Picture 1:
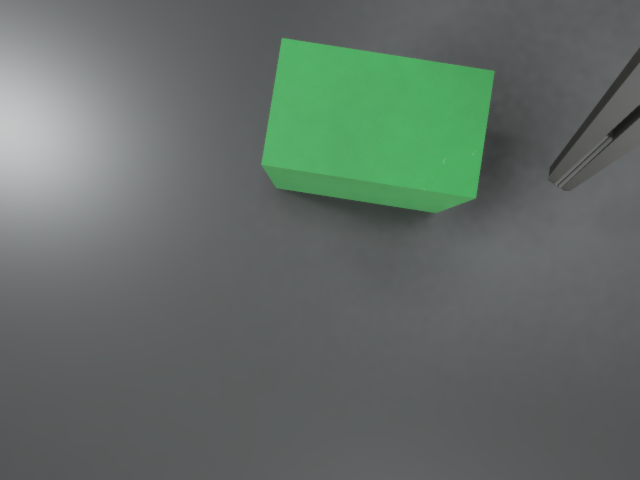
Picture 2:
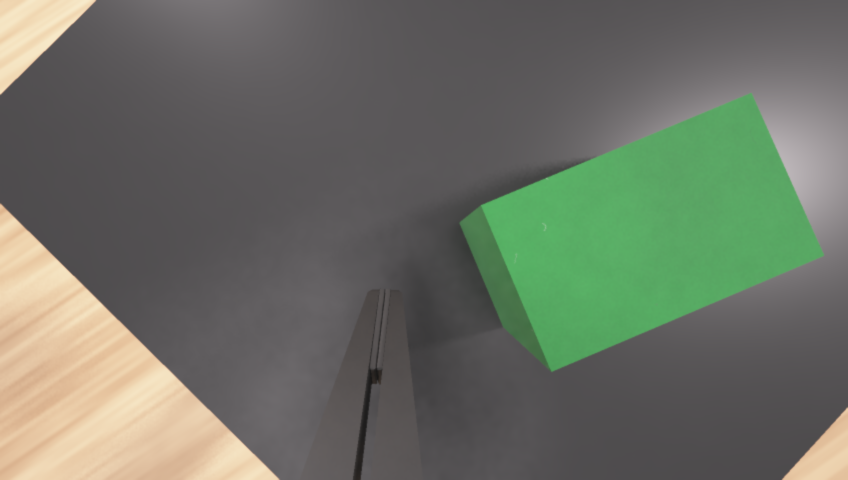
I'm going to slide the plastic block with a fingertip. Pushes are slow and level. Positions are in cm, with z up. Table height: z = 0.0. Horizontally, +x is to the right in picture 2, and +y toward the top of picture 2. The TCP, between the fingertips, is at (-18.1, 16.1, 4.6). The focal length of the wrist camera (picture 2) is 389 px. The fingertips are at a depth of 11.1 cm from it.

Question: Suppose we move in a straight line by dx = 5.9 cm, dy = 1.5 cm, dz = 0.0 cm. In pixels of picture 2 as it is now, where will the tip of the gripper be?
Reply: (592, 244)

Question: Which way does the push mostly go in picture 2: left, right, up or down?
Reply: right

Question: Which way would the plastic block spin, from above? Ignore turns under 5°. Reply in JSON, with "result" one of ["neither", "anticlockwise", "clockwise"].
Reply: {"result": "neither"}
